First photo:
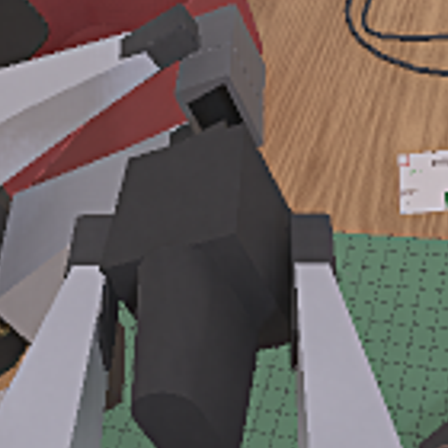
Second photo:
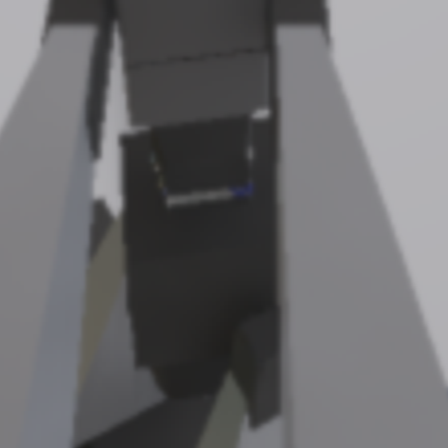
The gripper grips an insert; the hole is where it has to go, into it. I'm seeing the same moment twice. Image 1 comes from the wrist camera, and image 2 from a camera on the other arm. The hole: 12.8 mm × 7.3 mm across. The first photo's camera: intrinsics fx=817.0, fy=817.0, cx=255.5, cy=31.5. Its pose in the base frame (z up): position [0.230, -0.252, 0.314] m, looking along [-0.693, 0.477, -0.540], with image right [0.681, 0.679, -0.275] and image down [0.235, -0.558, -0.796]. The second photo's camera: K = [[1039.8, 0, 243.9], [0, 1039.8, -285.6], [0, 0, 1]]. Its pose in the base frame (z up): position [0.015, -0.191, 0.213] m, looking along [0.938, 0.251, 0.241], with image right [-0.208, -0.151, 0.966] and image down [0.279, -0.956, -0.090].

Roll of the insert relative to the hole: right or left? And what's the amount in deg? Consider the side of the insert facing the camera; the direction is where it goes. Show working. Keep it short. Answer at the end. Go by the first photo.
Across its tip, its midline runs from (200, 159) to (240, 148)
Matched to the hole, that would run from (200, 159) to (240, 148)
So it's rolled about 0°
Answer: 0°

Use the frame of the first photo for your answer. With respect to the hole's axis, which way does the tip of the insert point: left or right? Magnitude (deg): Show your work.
Tip at (220, 154)
30 mm back along its center line: (200, 314)
If it were straight, that would be at (205, 311)
The difference has a component of 4.5 px left
At about 8.18 px/mm, that's 4.5 / 8.18 = 0.6 mm
Its back end leans asin(0.6 / 30) = 1° that way, so its tip points right
Answer: Right, 1°

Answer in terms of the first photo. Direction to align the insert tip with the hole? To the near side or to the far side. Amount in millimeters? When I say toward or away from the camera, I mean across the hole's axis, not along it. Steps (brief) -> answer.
The first photo: tip at (220, 154), hole at (219, 119)
The second photo: tip at (203, 135), hole at (195, 84)
Let g be the gap along the axis, d the offset away from the first photo's camera, and s the offset to the right in the first photo
s ≈ 0.6 mm
In the first photo it looks 5.2 mm out along the axis: 0.6 g + 0.8 d = 5.2
In the second photo it looks 0.5 mm across the axis (right is positive): -0.86 d - 0.51 s = 0.5
Solving: g = 9.9 mm, d = -0.9 mm
Answer: Far side, 0.9 mm
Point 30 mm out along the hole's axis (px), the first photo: (206, 255)
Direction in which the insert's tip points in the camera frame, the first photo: [0.04, -0.53, 0.85]
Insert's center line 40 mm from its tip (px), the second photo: (213, 339)
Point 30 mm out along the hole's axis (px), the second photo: (206, 248)
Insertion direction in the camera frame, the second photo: [-0.02, -0.87, -0.49]
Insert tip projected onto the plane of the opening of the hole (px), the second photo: (199, 76)
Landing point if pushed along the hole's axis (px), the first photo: (223, 115)
